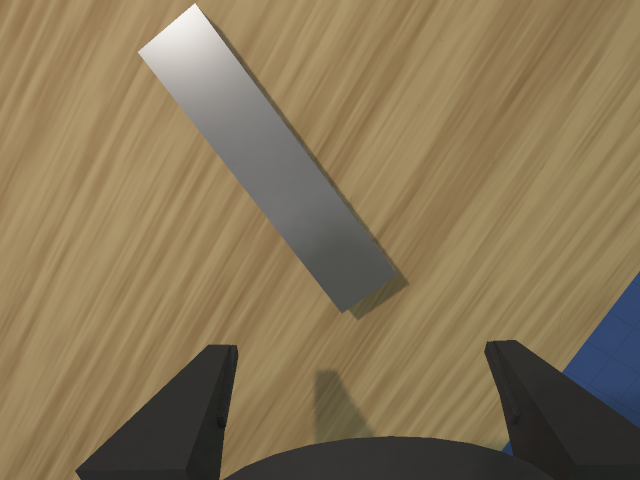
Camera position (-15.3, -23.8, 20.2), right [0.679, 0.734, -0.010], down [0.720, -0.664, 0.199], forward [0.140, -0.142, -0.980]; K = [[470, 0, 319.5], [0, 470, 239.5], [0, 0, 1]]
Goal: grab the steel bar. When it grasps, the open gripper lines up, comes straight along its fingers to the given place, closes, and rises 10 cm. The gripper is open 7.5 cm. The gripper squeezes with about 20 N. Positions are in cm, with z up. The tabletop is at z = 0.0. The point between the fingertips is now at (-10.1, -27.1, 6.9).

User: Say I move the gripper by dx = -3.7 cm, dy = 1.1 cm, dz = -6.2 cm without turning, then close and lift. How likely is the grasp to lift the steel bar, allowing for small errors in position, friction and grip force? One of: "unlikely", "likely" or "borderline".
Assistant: borderline

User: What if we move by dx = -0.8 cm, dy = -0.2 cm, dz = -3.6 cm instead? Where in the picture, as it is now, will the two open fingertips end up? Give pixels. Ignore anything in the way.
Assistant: (235, 297) and (434, 293)

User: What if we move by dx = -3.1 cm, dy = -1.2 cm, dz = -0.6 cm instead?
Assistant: (146, 297) and (386, 293)

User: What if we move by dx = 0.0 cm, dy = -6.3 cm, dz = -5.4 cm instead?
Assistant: (157, 388) and (329, 386)

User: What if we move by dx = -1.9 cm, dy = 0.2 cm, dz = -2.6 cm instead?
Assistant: (216, 278) and (429, 274)

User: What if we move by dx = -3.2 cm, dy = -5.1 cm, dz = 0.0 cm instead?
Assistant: (47, 381) and (288, 378)
